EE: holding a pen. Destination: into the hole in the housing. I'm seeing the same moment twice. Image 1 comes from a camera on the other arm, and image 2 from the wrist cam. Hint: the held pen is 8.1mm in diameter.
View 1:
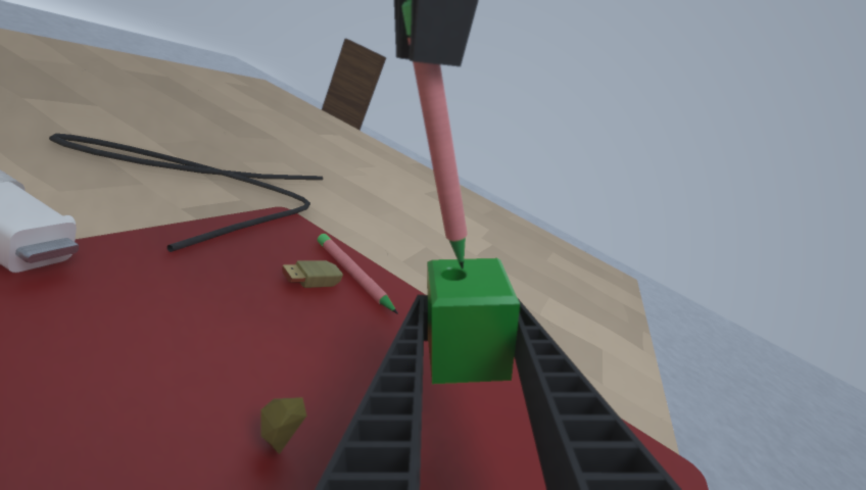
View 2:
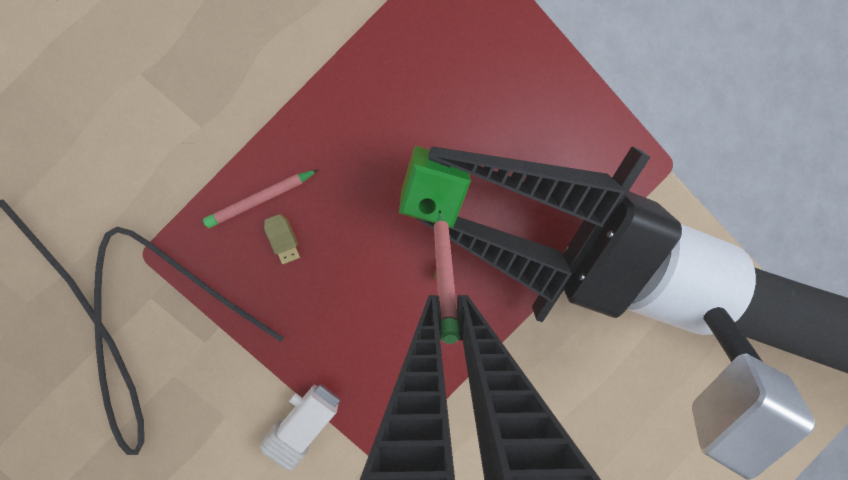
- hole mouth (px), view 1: (453, 273)
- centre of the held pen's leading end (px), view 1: (462, 268)
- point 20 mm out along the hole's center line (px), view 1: (454, 228)
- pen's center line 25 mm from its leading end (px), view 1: (452, 211)
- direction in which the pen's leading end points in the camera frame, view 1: [0.18, 0.85, 0.50]
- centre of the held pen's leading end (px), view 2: (439, 210)
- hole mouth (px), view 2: (427, 206)
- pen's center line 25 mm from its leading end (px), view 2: (442, 238)
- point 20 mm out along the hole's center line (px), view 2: (427, 221)
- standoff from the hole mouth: 6 mm
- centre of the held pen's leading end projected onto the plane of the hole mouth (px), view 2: (439, 206)
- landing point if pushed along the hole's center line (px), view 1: (461, 282)
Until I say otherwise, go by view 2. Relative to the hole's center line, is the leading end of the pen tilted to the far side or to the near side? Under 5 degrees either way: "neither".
near side
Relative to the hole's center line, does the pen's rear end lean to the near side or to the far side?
far side
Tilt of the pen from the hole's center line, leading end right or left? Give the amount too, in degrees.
0.1 degrees left
